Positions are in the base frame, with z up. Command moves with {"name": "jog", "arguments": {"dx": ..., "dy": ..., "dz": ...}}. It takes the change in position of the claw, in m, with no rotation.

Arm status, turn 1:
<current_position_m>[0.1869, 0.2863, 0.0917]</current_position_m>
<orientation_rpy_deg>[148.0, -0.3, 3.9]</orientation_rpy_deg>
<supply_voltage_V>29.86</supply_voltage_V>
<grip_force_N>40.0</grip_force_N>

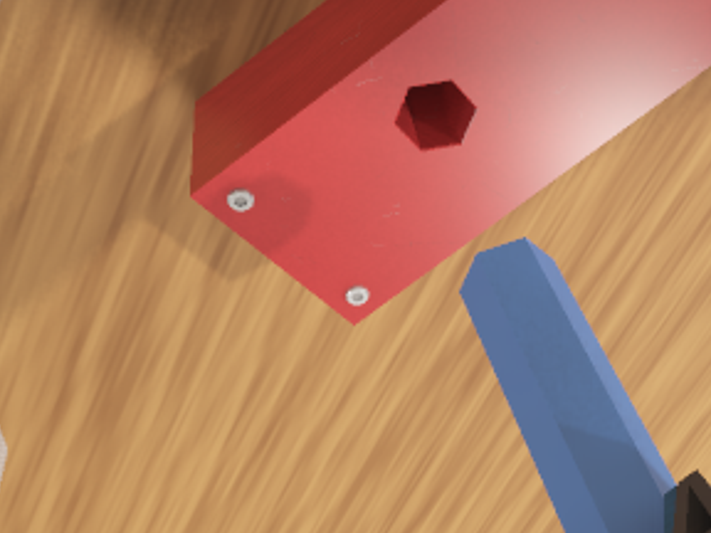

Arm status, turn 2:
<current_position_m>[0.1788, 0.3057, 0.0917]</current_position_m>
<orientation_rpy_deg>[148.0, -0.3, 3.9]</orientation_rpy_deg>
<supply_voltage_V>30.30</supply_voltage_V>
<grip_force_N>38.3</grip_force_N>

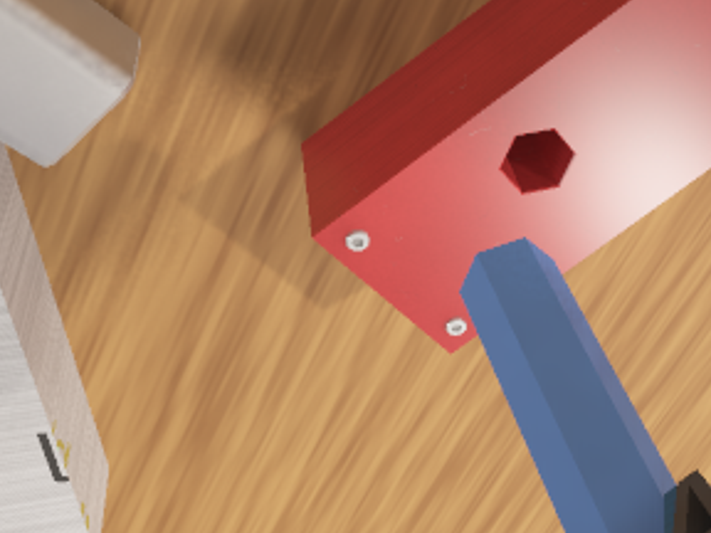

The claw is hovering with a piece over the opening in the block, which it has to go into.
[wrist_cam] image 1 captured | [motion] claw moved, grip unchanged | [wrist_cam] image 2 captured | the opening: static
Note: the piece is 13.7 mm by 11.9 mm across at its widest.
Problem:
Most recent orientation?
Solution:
[148.0, -0.3, 3.9]
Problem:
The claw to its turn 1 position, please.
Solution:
{"name": "jog", "arguments": {"dx": 0.0081, "dy": -0.0194, "dz": 0.0000}}
